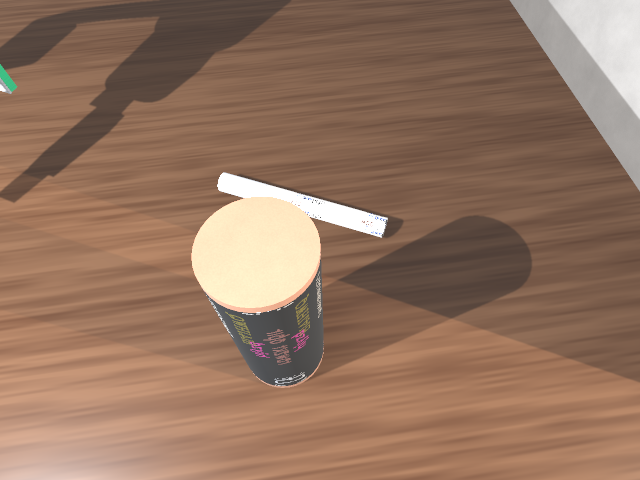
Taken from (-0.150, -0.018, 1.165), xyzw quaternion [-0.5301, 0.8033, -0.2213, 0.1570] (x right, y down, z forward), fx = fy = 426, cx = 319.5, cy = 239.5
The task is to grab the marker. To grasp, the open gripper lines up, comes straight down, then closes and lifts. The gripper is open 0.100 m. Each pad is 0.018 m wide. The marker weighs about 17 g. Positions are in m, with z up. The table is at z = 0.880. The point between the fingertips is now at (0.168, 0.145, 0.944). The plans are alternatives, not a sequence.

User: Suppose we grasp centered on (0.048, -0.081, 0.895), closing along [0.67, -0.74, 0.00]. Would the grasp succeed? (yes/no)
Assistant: no

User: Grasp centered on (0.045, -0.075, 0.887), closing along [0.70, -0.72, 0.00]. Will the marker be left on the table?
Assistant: No

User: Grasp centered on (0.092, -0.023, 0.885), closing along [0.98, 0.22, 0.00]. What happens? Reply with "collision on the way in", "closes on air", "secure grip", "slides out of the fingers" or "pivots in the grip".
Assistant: slides out of the fingers

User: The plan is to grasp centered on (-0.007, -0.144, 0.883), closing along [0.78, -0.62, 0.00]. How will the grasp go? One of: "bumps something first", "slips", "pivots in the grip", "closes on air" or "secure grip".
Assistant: closes on air

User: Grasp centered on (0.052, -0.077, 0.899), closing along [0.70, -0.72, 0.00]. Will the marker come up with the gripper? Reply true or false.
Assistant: false

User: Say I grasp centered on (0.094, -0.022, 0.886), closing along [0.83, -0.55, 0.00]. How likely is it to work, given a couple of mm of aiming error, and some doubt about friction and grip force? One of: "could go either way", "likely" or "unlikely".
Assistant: could go either way
